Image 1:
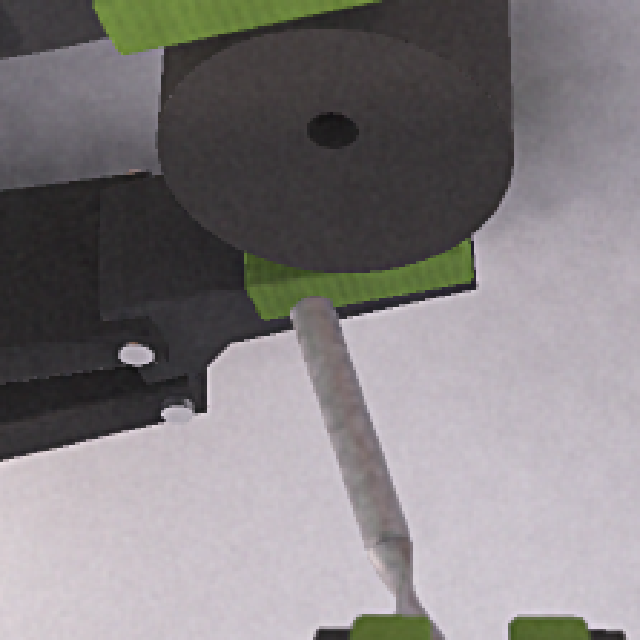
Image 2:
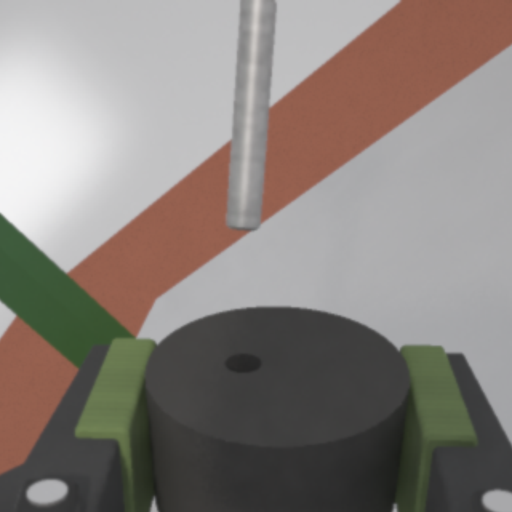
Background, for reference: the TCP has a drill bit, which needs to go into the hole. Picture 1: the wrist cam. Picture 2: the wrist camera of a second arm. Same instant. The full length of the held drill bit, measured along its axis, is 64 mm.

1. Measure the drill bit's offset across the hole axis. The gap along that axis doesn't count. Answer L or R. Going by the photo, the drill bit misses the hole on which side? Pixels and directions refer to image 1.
L
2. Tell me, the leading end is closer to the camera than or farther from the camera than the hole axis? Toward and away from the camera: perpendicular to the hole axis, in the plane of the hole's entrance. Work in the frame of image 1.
farther
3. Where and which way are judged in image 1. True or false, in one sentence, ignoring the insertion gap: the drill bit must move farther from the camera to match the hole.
False, it must not move farther from the camera.
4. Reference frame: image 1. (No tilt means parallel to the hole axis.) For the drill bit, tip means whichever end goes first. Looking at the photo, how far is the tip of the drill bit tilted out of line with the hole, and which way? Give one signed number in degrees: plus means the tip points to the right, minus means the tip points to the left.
-17°
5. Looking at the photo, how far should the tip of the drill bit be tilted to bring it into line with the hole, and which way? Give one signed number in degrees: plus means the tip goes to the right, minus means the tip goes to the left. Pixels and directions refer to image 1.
17°
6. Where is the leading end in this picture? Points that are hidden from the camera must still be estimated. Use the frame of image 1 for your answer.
(310, 307)
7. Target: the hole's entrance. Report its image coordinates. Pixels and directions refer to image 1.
(332, 131)
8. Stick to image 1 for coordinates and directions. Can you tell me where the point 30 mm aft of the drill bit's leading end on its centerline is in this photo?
(392, 556)
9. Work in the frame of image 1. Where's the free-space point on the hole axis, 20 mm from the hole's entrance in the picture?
(328, 284)
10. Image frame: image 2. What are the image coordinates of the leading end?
(242, 229)
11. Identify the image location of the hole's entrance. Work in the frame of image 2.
(243, 363)
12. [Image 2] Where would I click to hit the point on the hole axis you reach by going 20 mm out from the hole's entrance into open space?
(242, 240)
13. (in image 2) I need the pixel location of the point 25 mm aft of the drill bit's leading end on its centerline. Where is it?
(256, 30)
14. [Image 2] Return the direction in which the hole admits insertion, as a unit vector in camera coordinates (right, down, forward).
[-0.02, 0.84, 0.54]
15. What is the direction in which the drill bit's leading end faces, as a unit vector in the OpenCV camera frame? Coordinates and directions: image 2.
[-0.08, 0.96, 0.28]
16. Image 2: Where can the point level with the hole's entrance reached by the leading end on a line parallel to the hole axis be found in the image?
(243, 370)
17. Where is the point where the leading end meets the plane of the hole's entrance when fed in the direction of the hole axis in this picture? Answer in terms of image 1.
(315, 134)
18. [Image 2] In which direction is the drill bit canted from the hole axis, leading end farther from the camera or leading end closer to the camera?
closer
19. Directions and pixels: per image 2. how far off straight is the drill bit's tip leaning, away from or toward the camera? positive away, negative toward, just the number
-16°
